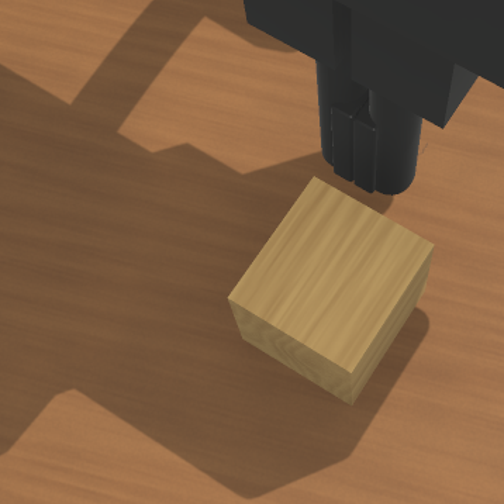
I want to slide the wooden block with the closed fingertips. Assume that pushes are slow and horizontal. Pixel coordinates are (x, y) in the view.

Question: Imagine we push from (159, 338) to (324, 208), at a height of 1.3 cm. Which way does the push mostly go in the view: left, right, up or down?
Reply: right

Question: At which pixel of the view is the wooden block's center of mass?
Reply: (333, 294)

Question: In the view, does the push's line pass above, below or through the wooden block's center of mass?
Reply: Above it

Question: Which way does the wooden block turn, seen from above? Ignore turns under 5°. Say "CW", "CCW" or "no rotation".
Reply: CW
